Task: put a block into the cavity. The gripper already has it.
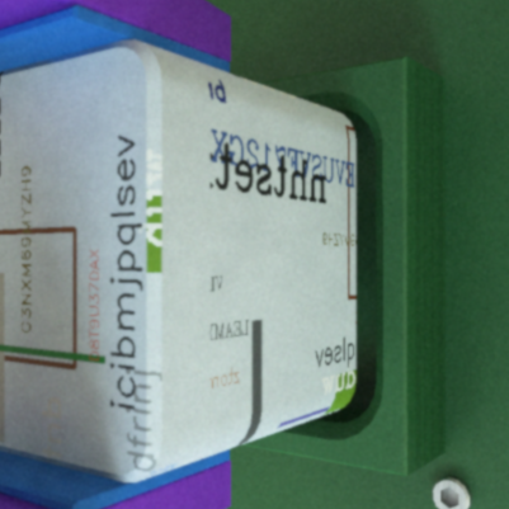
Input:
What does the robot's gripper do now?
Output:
It's lined up and straight, so push it straight in.
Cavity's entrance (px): (265, 265)
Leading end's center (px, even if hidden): (265, 261)
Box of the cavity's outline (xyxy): [179, 100, 369, 431]
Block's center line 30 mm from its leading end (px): (113, 261)
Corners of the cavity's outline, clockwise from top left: (179, 127), (369, 100), (369, 431), (179, 402)
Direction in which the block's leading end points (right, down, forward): [0.58, 0.00, 0.82]
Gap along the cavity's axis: 2 mm
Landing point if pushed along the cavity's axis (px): (271, 260)
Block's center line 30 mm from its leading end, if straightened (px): (112, 262)
